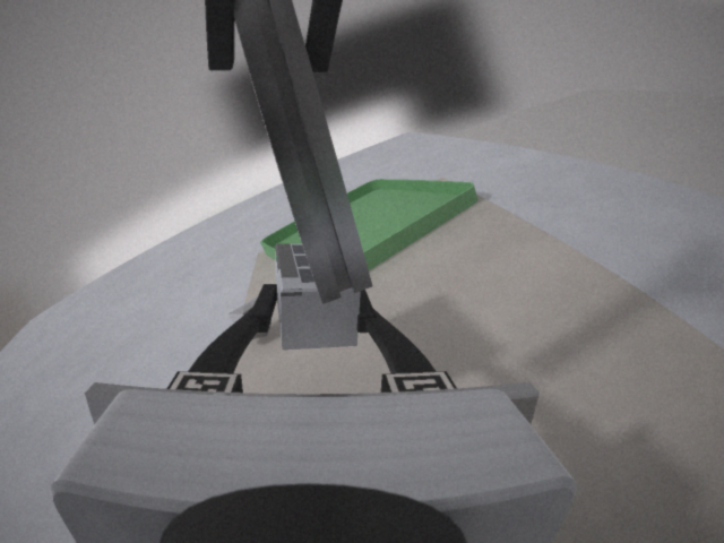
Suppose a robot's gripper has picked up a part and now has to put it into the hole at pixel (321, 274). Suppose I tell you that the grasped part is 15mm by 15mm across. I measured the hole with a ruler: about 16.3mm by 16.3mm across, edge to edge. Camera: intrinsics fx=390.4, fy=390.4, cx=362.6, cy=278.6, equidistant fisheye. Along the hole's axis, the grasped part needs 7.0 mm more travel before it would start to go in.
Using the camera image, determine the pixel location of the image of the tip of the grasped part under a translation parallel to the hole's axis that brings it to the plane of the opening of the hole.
(342,307)

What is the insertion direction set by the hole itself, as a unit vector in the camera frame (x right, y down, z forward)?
[-0.06, 0.94, 0.32]

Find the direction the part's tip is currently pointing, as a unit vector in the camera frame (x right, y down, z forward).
[0.25, 0.89, 0.38]

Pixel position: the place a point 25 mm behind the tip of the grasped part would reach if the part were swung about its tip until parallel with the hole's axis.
(346,202)

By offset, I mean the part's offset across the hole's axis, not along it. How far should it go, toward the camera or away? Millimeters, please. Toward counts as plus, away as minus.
-30.8 mm

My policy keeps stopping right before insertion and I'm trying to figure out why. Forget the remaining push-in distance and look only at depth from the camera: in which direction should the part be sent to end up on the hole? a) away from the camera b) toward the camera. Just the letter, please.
a

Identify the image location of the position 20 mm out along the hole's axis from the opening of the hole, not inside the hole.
(322,222)

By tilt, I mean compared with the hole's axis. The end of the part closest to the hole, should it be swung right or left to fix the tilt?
It should be swung left.

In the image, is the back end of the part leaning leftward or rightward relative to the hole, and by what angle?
Leftward, 18°

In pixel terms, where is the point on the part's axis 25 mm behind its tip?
(318,206)

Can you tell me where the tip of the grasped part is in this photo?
(342,286)

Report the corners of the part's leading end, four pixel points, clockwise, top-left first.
(315,285), (360,270), (373,286), (322,304)

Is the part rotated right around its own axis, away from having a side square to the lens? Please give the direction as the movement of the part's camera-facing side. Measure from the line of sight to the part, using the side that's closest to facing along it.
Yes

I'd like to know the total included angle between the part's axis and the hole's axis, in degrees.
18
